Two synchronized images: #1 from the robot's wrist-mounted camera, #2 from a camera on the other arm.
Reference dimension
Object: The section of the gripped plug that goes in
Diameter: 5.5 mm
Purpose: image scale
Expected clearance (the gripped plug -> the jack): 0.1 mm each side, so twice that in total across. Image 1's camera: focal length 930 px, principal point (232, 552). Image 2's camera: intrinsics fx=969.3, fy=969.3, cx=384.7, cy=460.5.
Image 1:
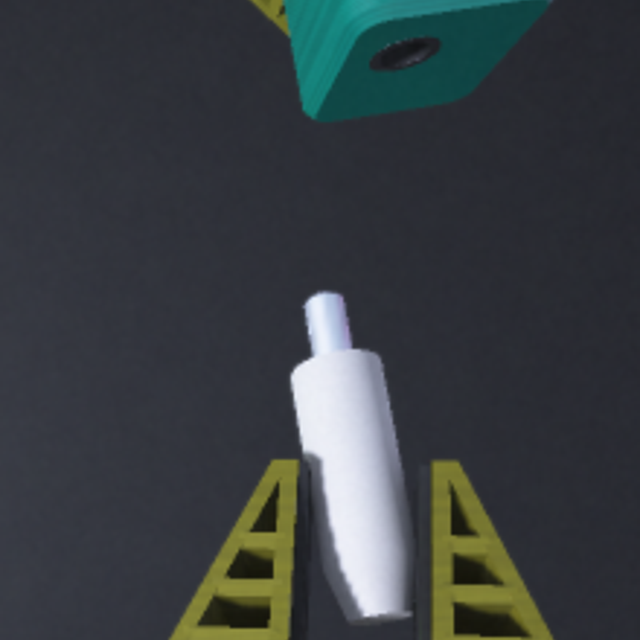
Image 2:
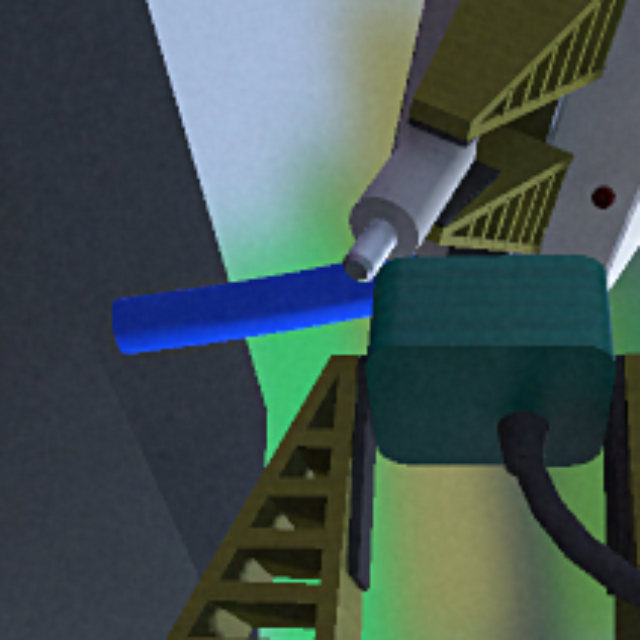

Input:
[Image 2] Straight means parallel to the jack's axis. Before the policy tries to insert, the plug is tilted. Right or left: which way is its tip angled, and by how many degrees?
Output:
Left, 19 degrees
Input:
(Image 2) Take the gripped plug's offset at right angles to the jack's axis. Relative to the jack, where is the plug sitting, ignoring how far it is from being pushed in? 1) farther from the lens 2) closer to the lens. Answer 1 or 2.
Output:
1
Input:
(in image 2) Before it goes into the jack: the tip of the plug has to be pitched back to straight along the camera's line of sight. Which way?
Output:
Away from the lens
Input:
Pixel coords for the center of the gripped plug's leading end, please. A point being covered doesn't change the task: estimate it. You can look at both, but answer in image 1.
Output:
(323, 298)
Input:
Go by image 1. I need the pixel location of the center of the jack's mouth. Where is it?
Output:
(404, 54)
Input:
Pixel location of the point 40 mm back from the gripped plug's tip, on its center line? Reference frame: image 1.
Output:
(372, 576)
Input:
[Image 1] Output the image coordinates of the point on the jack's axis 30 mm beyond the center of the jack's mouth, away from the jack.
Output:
(450, 323)
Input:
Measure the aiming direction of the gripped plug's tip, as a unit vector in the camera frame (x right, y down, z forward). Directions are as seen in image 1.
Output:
[-0.14, -0.96, 0.24]
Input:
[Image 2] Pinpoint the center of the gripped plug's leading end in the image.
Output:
(356, 270)
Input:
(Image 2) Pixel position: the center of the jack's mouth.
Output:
(521, 333)
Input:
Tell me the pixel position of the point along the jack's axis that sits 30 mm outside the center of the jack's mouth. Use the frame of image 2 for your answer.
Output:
(518, 189)
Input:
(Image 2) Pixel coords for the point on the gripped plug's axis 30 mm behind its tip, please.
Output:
(426, 168)
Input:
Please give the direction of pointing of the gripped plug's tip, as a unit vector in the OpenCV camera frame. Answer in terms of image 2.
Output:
[-0.39, 0.71, -0.58]
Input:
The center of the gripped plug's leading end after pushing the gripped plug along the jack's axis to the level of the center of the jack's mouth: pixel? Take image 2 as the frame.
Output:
(343, 371)
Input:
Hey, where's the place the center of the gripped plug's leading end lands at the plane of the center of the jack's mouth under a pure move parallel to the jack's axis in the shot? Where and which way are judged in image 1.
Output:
(295, 146)
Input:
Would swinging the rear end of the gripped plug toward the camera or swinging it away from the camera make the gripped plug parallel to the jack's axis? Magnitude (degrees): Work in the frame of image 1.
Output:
away, 19°
